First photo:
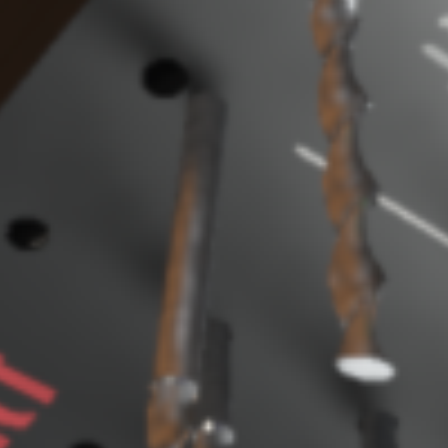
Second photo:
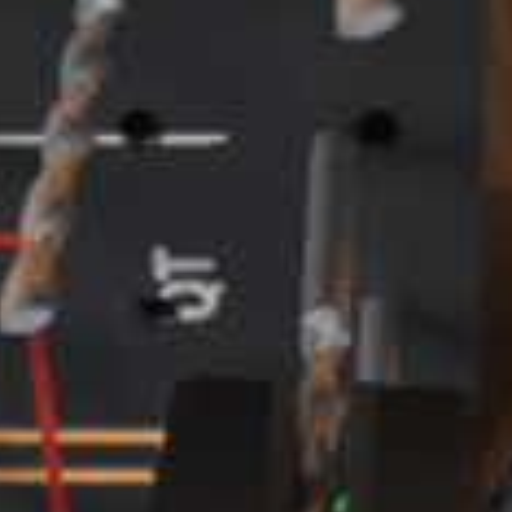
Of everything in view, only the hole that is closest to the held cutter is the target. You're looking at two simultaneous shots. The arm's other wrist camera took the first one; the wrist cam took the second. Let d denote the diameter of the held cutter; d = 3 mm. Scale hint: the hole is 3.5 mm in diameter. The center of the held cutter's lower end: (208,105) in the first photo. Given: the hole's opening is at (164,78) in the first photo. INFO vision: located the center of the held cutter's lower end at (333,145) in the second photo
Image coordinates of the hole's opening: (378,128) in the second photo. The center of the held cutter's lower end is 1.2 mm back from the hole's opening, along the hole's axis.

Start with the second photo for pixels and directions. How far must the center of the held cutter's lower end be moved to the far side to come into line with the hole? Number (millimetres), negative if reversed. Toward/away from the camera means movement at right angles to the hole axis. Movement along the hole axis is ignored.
-1
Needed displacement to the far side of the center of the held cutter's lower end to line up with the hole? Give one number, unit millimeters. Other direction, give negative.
-1
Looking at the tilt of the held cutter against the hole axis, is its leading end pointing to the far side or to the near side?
Far side
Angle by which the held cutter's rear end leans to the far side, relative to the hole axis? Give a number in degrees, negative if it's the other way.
-8
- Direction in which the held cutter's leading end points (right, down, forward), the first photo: [0.10, -0.85, 0.52]
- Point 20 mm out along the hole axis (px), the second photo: (376,298)
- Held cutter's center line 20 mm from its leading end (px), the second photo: (327,282)
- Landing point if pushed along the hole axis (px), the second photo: (333,136)
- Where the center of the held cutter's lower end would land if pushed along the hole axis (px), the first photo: (208,95)
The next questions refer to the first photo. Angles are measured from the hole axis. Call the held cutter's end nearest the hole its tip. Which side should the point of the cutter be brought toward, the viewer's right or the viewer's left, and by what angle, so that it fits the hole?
The viewer's left, 5°
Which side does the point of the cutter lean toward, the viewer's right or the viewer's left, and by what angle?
The viewer's right, 5°
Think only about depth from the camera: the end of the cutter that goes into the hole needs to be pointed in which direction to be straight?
Away from the camera
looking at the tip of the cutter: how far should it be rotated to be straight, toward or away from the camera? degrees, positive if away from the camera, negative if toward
+6°
